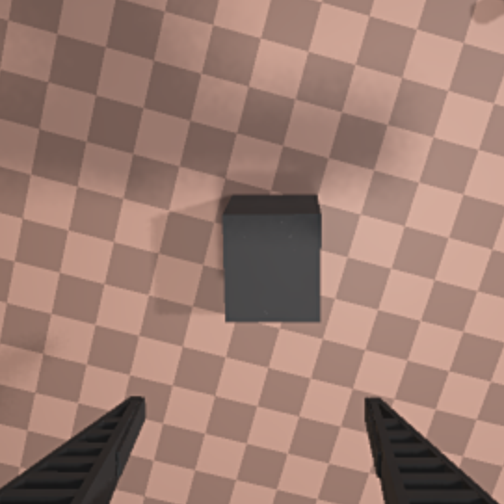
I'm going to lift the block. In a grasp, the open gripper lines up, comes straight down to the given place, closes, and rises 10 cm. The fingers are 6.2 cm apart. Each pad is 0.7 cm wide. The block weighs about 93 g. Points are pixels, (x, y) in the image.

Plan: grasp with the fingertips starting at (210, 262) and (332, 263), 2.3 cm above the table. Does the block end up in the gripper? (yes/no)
yes
